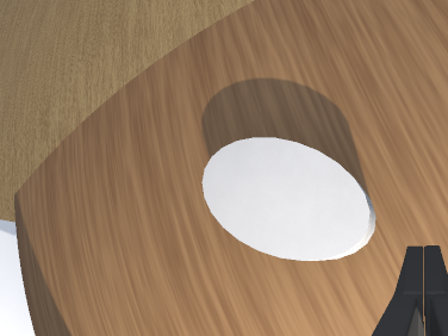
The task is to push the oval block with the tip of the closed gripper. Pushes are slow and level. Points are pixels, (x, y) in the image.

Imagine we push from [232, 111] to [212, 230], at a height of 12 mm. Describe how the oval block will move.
It slides, and turns counterclockwise by about 35° (seen from above).

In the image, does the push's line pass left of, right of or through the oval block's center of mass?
Left of it

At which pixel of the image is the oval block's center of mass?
[284, 199]

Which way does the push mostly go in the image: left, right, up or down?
down
